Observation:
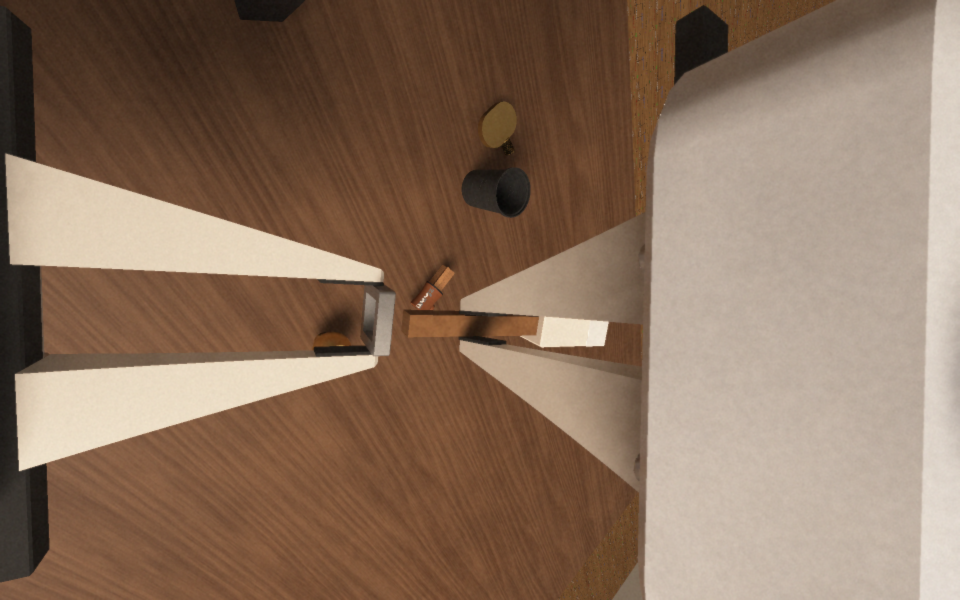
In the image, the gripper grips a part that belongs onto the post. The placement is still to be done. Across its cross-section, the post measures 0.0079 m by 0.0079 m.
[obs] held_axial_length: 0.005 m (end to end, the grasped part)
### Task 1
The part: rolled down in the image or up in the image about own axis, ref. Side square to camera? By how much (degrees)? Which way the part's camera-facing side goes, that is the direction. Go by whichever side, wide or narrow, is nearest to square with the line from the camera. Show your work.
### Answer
Across its leading end, its midline runs from [381, 346] to [387, 285]
Square to the camera, that would run from [383, 348] to [385, 285]
So it's rolled about 14° down in the image
=> 14° down

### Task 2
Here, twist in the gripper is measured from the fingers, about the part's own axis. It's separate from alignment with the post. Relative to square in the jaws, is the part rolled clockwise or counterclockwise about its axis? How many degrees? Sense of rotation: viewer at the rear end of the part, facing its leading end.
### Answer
3° clockwise

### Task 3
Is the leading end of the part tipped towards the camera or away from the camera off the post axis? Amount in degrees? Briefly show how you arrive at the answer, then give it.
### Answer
If it were straight, the part would be seen about 75° from end-on
It's seen about 75° from end-on
Its rear end leans 75 - 75 = 0°
=> 0°

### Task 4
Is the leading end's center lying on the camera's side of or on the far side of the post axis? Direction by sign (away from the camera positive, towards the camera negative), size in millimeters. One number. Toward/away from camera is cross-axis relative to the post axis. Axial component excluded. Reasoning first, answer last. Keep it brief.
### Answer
Leading end at [384, 316], post at [405, 323]
Gap along the axis ≈ 7.6 mm
Pushed straight on, it lands at [405, 316]
Its miss has a component of 0.2 px towards the camera
Scale that way ≈ 0.91 px/mm
Offset = 0.2 / 0.91 = 0.2 mm
=> -0.2
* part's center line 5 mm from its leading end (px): [369, 316]
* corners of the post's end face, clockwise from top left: [403, 309], [410, 314], [408, 337], [401, 330]
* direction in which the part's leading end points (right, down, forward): [0.87, 0.04, 0.49]
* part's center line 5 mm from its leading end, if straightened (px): [369, 316]
